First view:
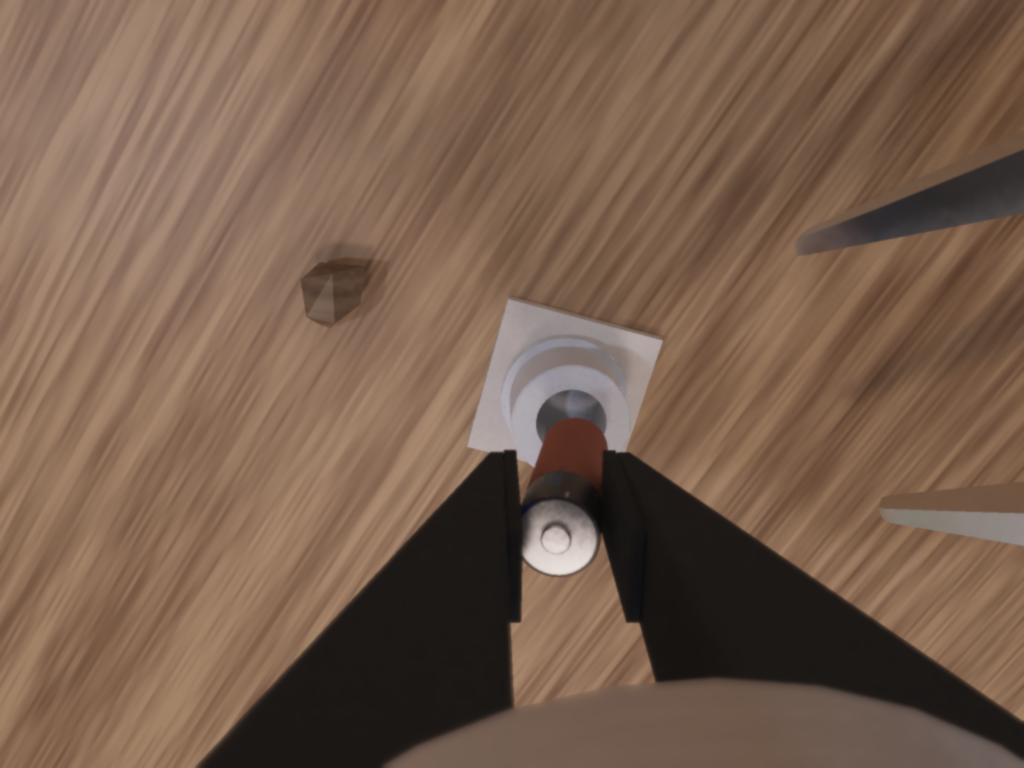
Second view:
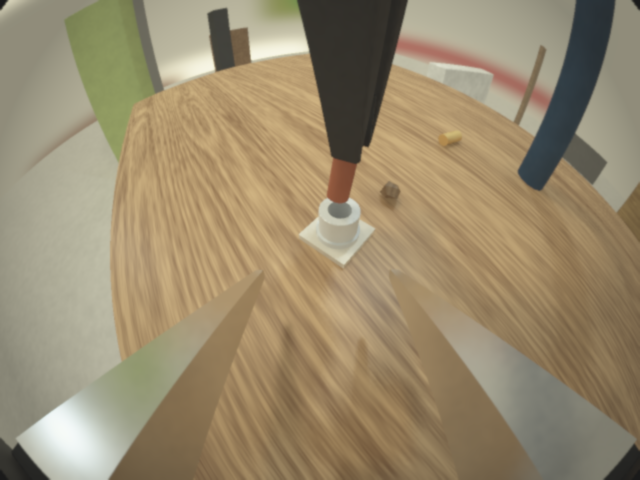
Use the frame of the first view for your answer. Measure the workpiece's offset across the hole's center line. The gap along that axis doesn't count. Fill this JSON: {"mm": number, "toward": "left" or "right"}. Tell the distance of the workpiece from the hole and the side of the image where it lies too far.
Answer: {"mm": 1, "toward": "left"}
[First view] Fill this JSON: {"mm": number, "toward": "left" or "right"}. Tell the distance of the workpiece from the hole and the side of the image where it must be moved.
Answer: {"mm": 1, "toward": "right"}
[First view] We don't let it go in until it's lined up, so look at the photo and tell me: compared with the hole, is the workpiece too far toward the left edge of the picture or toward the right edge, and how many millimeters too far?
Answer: Toward the left edge, 1 mm
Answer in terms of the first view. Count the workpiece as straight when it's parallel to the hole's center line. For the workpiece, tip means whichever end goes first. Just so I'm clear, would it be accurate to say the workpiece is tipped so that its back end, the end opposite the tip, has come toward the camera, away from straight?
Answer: Yes
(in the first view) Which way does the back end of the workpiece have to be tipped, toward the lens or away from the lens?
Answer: Away from the lens
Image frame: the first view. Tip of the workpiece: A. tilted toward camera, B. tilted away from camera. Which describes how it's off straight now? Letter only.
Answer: B
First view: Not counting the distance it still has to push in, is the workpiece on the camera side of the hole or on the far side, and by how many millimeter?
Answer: On the far side, 2 mm.
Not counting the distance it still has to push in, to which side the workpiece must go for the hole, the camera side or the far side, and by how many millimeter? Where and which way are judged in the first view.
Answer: To the camera side, 2 mm.
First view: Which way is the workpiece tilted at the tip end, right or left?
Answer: Right
